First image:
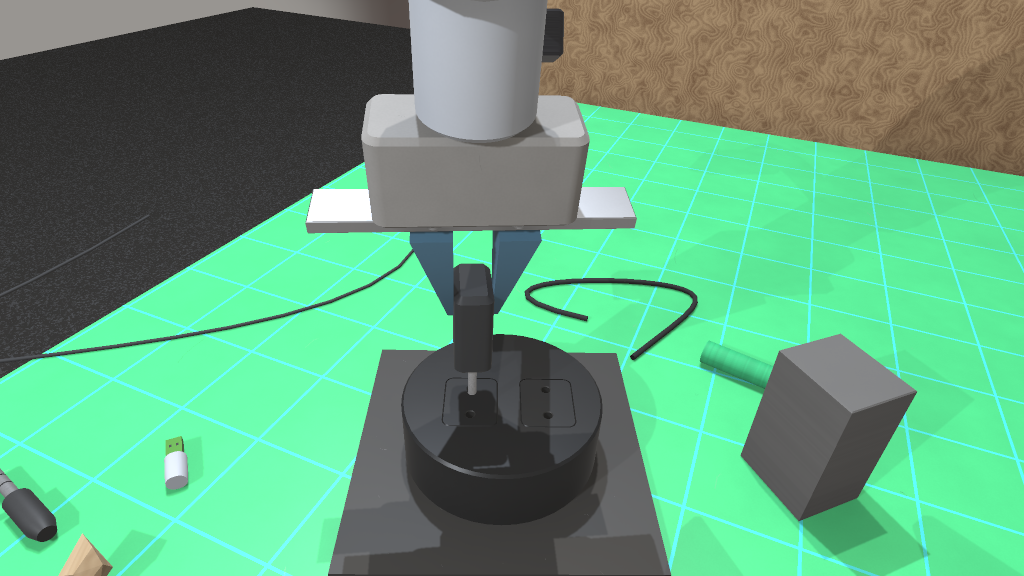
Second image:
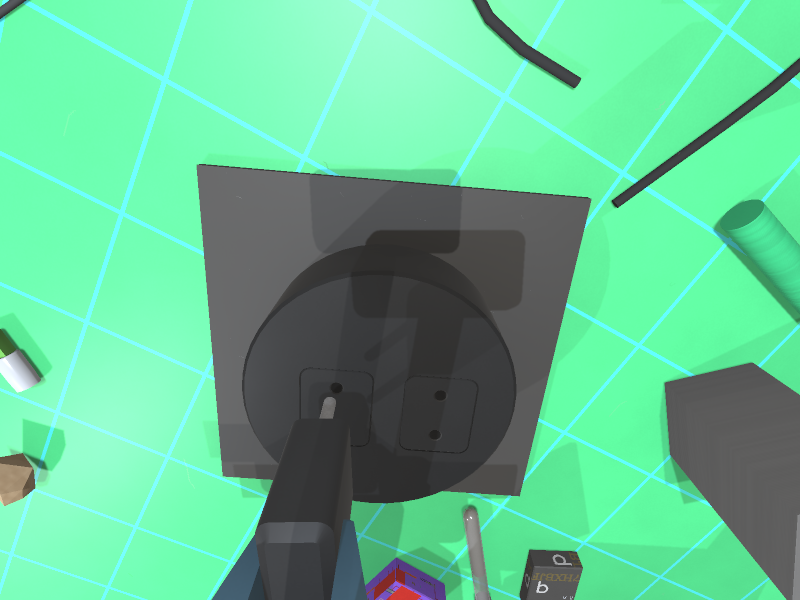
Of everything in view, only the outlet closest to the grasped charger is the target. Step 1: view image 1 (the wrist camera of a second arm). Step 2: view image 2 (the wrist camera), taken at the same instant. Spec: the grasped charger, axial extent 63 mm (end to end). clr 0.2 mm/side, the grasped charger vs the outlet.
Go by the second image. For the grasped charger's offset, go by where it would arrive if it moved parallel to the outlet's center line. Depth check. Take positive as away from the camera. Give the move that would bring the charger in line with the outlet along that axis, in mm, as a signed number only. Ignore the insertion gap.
+3
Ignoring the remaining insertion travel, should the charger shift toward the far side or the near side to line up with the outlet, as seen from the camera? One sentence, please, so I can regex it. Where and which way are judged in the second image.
It should shift toward the far side.
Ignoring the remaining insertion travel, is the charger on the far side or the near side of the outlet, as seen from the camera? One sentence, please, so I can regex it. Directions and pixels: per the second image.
It is on the near side.
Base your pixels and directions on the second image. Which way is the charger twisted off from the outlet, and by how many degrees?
Counterclockwise, 5°
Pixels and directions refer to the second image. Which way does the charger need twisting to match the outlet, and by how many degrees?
Clockwise, 5°
